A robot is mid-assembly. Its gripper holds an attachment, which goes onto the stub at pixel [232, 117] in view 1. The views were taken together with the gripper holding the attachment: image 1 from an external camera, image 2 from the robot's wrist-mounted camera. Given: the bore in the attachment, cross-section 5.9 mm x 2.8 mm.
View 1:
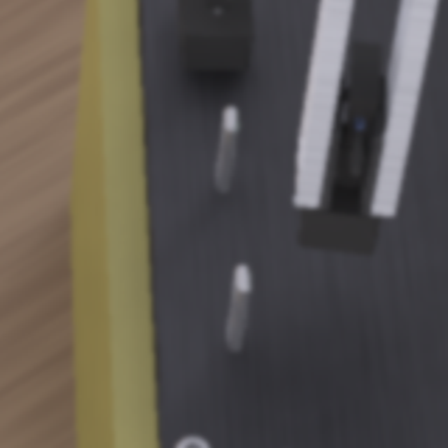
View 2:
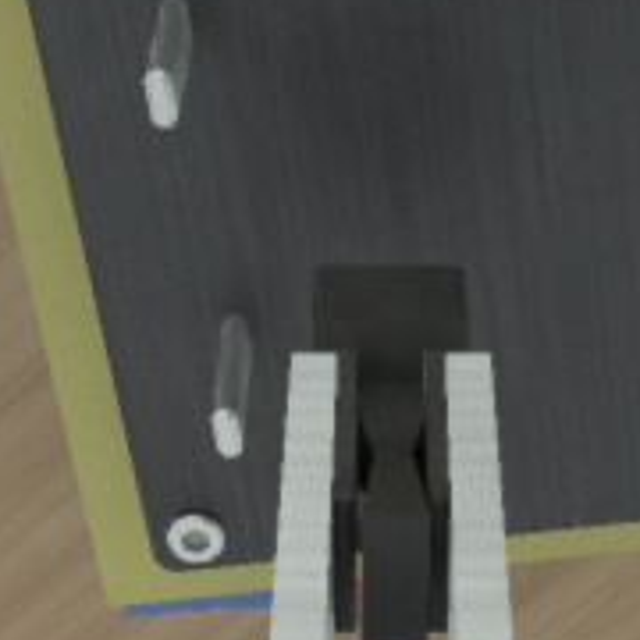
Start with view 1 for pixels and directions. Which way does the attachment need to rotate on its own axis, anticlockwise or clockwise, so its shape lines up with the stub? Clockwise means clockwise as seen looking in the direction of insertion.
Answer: Anticlockwise
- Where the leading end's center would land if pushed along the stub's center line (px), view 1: (335, 228)
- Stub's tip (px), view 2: (160, 101)

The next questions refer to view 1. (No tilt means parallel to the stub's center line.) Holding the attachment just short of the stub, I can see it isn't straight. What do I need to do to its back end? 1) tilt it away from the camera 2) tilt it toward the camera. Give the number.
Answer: 2
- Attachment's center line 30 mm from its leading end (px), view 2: (393, 520)
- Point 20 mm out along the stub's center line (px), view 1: (241, 48)

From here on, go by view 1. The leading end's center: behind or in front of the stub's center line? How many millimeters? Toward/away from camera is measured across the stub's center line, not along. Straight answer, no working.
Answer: In front, 20.4 mm

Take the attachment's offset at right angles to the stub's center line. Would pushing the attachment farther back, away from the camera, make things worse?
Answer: No
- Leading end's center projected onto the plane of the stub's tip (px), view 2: (388, 323)
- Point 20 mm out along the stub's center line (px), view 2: (140, 201)
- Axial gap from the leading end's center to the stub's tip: 4.1 mm
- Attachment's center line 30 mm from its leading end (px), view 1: (358, 106)
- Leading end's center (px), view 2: (388, 344)
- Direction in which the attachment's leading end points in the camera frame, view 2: [-0.01, -0.51, 0.86]
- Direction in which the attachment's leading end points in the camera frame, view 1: [-0.04, 0.72, 0.69]

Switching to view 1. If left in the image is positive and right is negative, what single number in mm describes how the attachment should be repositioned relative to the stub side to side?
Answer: +21.4 mm

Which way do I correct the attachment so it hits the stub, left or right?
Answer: left

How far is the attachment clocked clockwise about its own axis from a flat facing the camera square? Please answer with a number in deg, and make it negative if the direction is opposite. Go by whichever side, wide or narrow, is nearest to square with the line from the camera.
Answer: -6
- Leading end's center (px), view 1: (337, 215)
